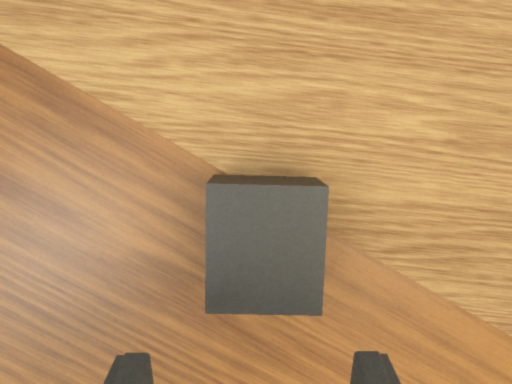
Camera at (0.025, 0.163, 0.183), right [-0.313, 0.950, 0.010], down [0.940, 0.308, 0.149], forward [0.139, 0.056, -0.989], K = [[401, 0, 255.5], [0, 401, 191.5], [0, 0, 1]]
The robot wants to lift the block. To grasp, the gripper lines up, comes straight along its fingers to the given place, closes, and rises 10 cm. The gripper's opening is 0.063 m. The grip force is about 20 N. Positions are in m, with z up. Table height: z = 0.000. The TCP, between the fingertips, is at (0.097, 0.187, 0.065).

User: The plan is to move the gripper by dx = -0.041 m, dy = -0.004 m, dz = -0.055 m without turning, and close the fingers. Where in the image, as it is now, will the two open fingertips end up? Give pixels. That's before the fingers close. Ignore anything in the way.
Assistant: (200, 213) and (343, 213)

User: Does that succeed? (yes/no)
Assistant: yes
